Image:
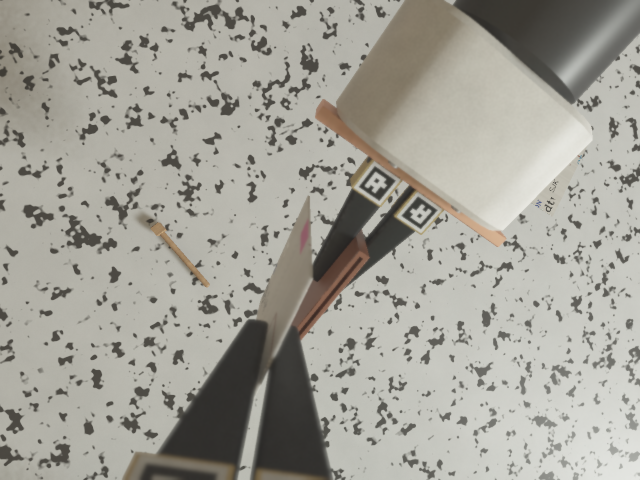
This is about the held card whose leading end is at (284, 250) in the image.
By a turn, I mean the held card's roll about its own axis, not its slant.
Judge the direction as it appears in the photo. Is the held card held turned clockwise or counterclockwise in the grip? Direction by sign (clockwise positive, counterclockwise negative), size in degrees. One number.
+13

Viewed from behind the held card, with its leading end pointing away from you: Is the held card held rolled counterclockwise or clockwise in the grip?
Clockwise

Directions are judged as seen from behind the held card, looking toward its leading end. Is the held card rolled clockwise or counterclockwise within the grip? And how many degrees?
13 deg clockwise

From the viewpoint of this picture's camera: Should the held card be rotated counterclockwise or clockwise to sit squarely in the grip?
Counterclockwise
